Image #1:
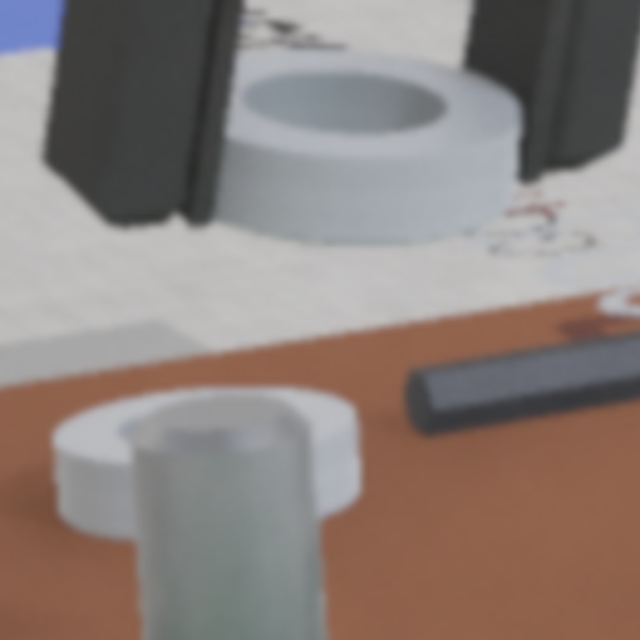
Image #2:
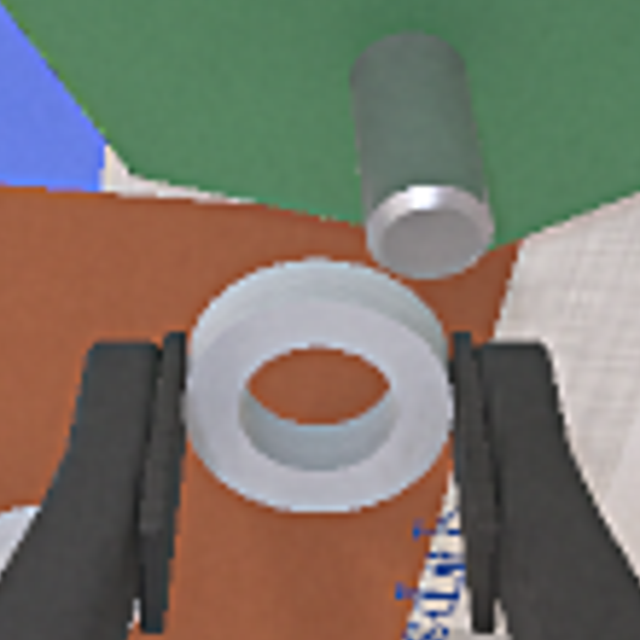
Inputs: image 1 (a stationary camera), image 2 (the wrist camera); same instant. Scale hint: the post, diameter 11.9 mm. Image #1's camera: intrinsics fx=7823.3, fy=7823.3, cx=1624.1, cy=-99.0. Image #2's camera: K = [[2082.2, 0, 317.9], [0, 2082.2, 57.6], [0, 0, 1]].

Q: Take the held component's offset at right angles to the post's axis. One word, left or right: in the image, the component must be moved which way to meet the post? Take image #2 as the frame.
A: right
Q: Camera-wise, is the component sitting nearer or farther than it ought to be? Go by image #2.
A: farther
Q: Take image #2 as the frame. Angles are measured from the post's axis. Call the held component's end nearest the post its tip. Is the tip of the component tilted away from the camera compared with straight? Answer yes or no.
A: yes
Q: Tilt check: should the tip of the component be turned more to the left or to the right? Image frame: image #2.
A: left
